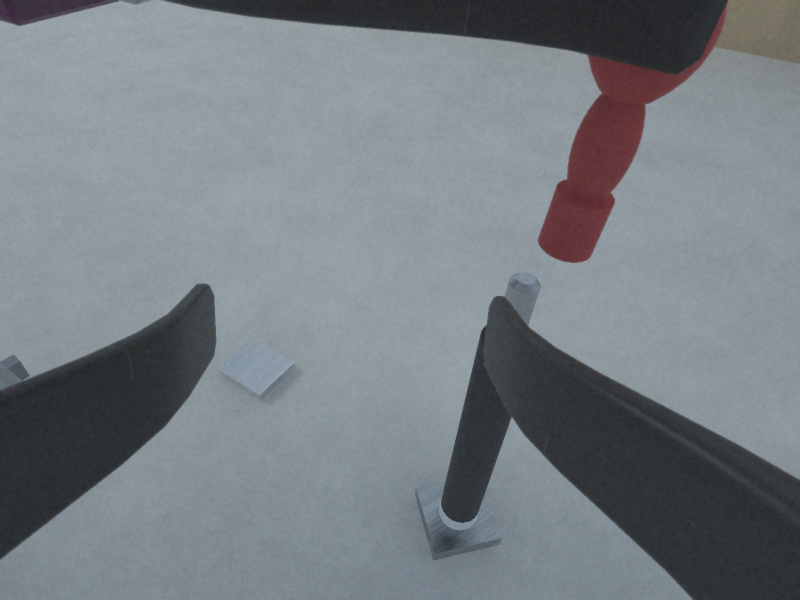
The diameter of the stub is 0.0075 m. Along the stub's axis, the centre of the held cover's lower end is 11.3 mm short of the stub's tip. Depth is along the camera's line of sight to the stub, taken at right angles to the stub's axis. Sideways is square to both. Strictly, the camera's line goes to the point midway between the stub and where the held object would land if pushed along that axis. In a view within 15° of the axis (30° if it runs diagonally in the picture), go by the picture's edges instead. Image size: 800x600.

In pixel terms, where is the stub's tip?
(526, 278)
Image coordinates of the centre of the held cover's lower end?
(564, 246)
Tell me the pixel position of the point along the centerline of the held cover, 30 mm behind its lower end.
(618, 110)
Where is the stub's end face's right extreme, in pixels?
(535, 281)
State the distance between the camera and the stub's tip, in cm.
12.7 cm
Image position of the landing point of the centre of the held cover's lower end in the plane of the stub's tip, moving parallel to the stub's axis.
(551, 286)
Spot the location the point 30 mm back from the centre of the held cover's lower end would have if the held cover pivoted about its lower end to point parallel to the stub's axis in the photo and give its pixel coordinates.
(610, 111)
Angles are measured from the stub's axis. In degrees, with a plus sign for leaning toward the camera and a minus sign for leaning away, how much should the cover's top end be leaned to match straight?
+2.2°
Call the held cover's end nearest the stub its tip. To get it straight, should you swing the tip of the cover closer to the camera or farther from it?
farther
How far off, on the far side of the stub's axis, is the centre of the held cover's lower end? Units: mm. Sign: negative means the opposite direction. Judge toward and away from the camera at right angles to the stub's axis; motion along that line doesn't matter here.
0
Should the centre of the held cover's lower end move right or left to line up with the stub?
left
